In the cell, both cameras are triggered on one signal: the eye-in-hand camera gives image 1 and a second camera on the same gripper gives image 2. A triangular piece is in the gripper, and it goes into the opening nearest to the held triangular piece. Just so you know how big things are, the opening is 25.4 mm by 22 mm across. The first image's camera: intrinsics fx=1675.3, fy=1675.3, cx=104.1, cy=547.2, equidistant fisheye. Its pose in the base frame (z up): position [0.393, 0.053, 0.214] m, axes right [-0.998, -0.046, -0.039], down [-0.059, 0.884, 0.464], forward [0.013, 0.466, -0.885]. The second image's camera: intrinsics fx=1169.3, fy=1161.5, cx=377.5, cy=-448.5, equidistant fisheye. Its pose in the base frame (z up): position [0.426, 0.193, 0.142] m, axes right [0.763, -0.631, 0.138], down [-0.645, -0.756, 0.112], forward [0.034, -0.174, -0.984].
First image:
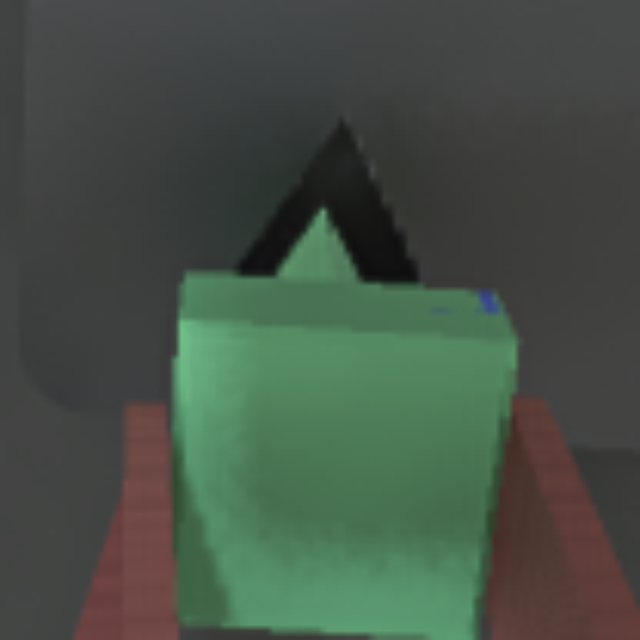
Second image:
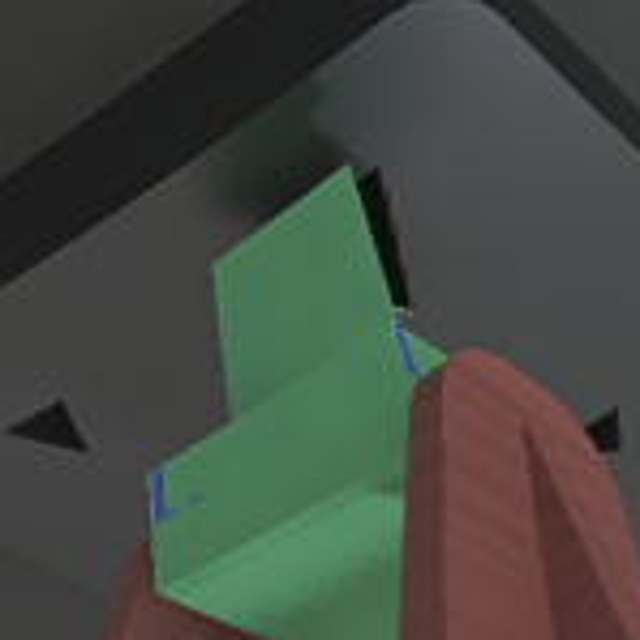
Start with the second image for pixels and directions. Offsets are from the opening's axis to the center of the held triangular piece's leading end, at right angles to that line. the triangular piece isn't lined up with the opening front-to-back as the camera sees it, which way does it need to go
back, away from the camera
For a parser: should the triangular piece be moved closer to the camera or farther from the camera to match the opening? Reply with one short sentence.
It should be moved farther from the camera.
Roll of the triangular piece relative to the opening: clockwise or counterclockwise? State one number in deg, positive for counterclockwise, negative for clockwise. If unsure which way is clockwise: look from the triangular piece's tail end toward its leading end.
1
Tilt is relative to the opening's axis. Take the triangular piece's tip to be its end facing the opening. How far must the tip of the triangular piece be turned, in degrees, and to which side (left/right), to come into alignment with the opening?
3 degrees, right
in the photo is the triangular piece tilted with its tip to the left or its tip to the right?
left
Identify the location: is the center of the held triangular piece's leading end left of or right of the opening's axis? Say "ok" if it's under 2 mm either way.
left
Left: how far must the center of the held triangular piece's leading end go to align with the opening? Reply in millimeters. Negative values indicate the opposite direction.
-2.4
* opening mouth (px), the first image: (333, 244)
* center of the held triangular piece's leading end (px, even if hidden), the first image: (315, 310)
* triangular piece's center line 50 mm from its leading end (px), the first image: (335, 485)
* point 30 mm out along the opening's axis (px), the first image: (360, 334)
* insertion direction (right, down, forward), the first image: [0.04, -0.46, 0.88]
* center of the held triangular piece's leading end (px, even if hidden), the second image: (314, 237)
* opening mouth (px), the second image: (337, 256)
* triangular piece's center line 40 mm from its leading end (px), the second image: (378, 491)
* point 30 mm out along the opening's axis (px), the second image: (370, 431)
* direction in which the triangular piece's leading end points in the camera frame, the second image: [-0.19, -0.10, 0.98]
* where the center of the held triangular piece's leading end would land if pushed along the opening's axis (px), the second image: (311, 219)
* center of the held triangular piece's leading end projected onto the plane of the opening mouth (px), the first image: (312, 299)
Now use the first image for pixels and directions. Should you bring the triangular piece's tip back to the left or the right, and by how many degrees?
The left, 2°
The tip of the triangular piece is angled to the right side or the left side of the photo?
It is angled to the right side.
